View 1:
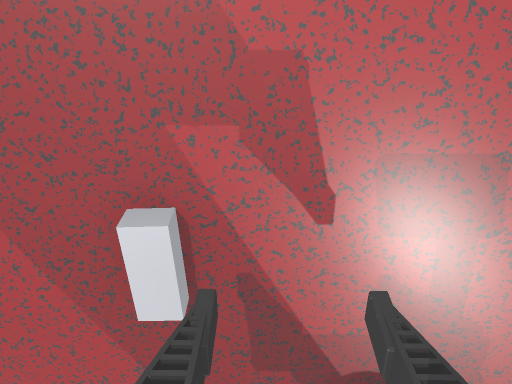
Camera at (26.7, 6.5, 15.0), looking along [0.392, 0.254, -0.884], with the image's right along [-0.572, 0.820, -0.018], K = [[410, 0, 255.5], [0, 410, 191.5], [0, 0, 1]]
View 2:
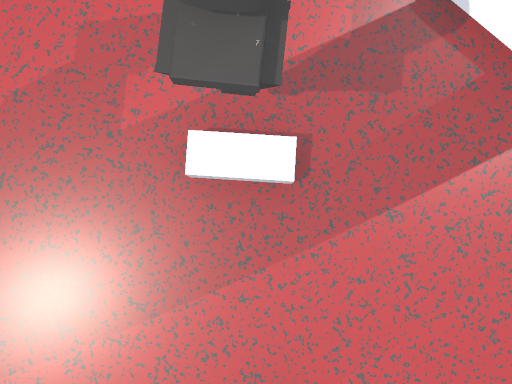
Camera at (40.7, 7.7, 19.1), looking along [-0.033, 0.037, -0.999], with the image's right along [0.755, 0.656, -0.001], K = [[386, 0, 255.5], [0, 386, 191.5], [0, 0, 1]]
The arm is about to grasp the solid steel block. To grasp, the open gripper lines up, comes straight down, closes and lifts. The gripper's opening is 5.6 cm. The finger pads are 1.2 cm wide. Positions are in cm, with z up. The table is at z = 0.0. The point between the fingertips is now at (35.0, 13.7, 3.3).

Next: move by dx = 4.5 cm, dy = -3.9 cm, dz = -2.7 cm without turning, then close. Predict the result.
It's held firmly, and lifts cleanly.

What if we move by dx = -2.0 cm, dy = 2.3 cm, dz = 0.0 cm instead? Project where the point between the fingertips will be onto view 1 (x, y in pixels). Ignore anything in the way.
(371, 297)

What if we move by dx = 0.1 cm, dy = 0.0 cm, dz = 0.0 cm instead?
(290, 305)

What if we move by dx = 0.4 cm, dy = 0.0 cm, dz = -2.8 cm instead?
(282, 264)

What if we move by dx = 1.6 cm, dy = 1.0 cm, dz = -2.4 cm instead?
(283, 297)

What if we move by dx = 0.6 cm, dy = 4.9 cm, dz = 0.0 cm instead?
(378, 365)

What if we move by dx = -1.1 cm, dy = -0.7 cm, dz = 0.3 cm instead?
(294, 283)
